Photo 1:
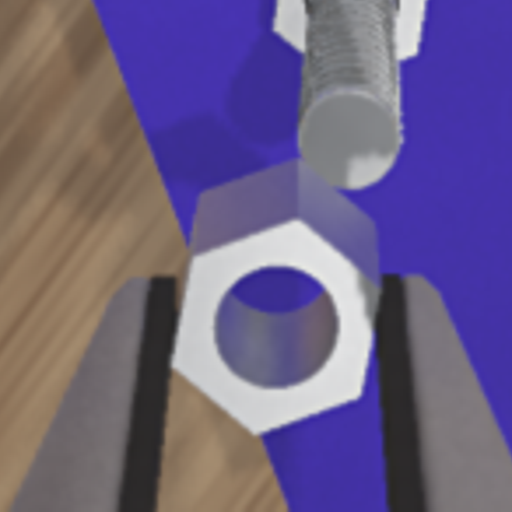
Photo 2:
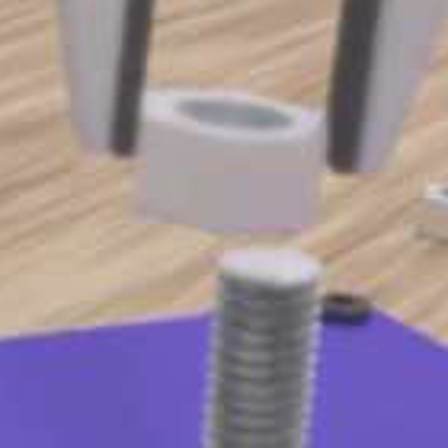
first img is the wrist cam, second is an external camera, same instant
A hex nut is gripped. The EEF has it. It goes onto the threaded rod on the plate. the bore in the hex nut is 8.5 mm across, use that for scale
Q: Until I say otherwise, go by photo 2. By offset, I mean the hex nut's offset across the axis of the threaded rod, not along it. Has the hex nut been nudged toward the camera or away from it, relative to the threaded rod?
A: Toward it
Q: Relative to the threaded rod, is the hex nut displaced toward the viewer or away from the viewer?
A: Toward the viewer
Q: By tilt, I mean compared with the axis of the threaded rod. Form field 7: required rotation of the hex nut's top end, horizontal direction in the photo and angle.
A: Left, 3°
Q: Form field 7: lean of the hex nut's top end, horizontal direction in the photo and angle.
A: Right, 3°
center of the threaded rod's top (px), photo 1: [348, 140]
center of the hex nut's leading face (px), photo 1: [277, 255]
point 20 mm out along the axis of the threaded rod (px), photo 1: [344, 346]
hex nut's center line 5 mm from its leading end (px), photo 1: [277, 307]
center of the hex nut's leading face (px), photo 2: [221, 208]
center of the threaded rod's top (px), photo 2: [270, 262]
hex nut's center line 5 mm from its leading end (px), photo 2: [230, 139]
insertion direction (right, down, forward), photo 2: [-0.07, 0.95, 0.31]
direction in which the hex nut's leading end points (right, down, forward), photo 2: [-0.12, 0.95, 0.30]
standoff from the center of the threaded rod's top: 5.4 mm
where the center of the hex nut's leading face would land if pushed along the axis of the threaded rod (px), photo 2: [215, 281]
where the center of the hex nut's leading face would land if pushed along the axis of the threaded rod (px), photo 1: [282, 203]
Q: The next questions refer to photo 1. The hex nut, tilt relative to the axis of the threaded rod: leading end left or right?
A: left
